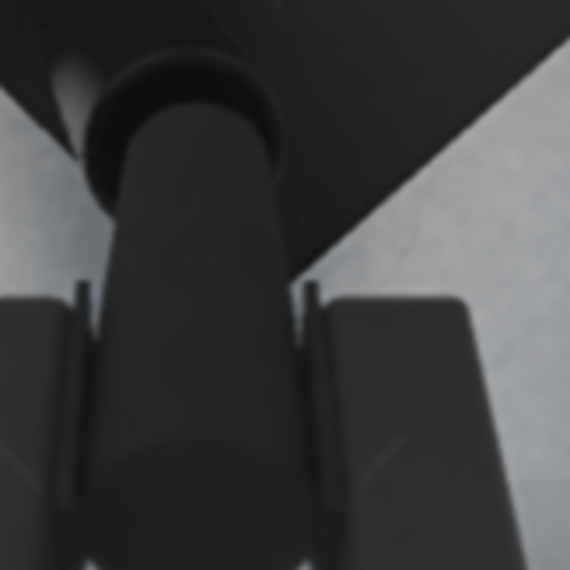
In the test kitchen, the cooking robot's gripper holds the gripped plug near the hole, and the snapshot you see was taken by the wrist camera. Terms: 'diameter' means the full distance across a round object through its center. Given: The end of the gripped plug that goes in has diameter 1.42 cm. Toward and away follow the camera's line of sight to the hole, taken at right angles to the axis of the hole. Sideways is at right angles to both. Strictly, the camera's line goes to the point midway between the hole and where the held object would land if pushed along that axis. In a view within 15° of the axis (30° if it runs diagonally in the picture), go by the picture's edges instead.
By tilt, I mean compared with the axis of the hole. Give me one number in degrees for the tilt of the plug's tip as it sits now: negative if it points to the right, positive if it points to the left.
-16°
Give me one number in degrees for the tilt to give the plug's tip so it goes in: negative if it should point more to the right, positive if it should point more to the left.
+16°
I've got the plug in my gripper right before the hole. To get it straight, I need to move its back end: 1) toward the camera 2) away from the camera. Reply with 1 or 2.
1
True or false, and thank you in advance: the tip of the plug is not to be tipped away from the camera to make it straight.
False
